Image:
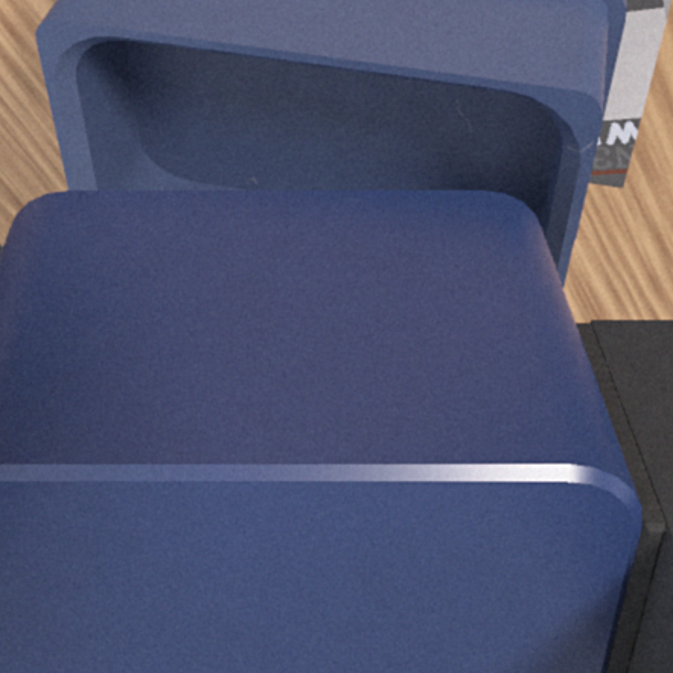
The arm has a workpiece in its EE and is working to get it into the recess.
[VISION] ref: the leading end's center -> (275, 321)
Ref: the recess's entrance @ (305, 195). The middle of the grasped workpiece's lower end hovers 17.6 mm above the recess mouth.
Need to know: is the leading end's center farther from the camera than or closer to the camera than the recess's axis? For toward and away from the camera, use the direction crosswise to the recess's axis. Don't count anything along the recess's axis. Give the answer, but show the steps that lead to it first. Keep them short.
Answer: Leading end at (275, 321), recess at (305, 195)
Gap along the axis ≈ 17.6 mm
Pushed straight in, it lands at (310, 214)
Its miss has a component of 17.1 px farther from the camera
Scale that way ≈ 5.39 px/mm
Offset = 17.1 / 5.39 = 3.2 mm
Answer: Farther
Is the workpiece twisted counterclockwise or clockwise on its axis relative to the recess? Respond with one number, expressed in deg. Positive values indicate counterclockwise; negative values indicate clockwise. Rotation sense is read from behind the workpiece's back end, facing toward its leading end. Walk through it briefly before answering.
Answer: Across its leading end, its midline runs from (30, 321) to (520, 321)
Matched to the recess, that would run from (30, 321) to (520, 321)
So it's rolled about 0°
Answer: 0
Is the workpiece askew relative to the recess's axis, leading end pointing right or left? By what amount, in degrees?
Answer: 11 degrees left
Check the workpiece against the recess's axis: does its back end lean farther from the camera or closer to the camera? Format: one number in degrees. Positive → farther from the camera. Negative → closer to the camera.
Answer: -15
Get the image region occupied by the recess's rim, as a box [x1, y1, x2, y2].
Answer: [60, 42, 571, 333]
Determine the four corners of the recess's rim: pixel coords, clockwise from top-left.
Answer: (60, 42), (571, 113), (527, 333), (103, 257)
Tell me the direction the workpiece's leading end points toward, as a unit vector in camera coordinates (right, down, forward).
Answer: [0.00, -0.51, 0.86]
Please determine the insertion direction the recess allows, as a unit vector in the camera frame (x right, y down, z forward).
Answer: [0.25, -0.66, 0.71]
